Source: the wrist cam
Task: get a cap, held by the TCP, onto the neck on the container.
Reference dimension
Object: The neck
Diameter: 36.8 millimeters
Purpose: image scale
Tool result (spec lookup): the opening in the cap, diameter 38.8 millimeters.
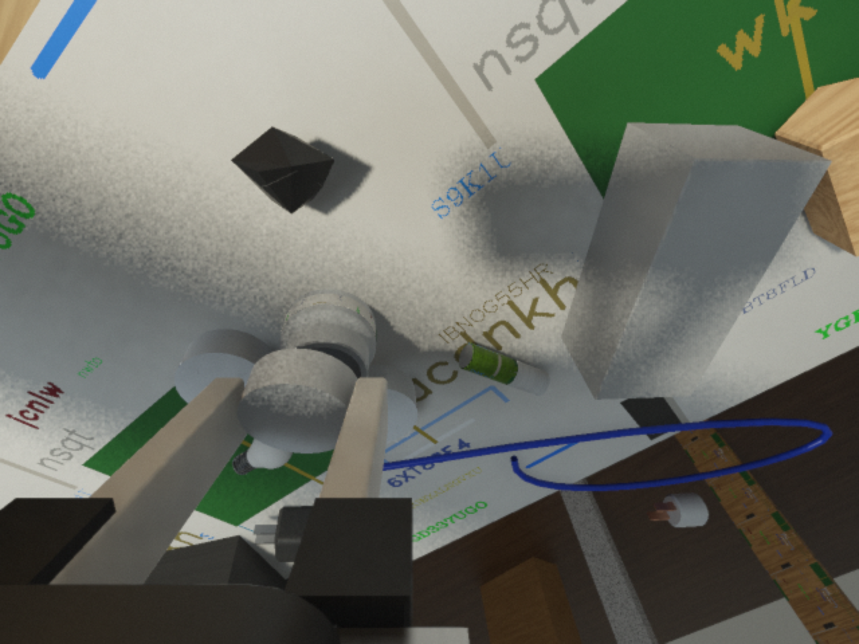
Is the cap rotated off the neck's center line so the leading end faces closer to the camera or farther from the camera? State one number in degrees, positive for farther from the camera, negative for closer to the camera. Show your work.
If it were straight, the cap would be seen about 46° from end-on
It's seen about 52° from end-on
Its rear end leans 52 - 46 = 6° farther from the camera, so its leading end points closer to the camera
=> -6
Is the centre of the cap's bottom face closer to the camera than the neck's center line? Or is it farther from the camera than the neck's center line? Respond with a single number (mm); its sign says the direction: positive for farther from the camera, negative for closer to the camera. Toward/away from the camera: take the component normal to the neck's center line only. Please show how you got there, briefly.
Leading end at (306, 385), neck at (325, 374)
Gap along the axis ≈ 10.1 mm
Pushed straight on, it lands at (308, 368)
Its miss has a component of 3.9 px closer to the camera
Scale that way ≈ 1.71 px/mm
Offset = 3.9 / 1.71 = 2.3 mm
=> -2.3
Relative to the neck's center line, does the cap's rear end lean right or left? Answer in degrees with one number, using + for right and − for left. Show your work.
Leading end at (306, 385)
10 mm back along its center line: (301, 405)
If it were straight, that would be at (303, 404)
The difference has a component of 1.9 px left
At about 2.66 px/mm, that's 1.9 / 2.66 = 0.7 mm
Its rear end leans asin(0.7 / 10) = 4° that way, so its leading end points right
=> -4
